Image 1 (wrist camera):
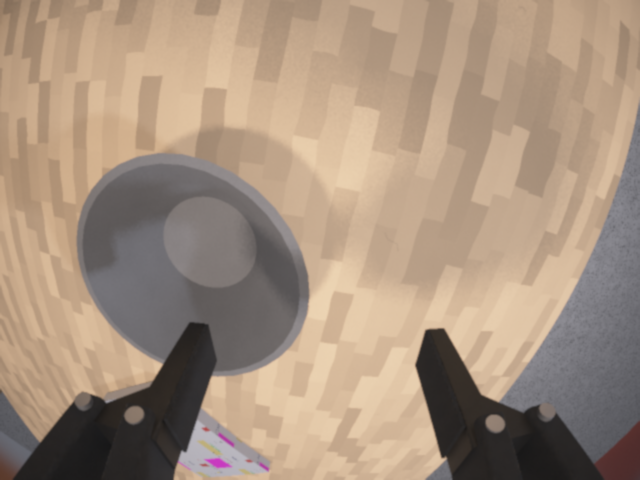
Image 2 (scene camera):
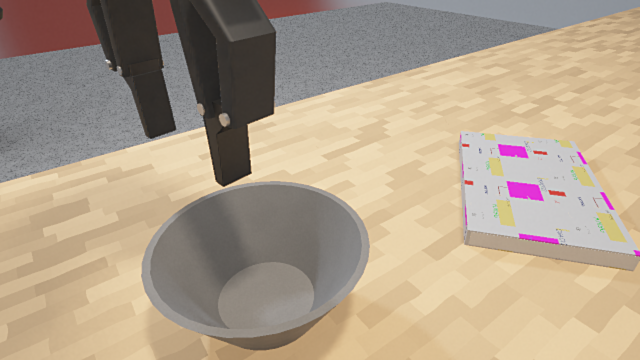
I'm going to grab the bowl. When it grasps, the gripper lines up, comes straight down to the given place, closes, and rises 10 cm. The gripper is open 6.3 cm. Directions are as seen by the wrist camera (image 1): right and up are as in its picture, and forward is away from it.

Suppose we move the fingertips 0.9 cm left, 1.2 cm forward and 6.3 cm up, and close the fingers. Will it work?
No

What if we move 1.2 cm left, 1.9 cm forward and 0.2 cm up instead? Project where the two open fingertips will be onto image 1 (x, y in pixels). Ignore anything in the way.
(199, 319) and (371, 326)

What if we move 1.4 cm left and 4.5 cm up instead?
(169, 196) and (377, 199)
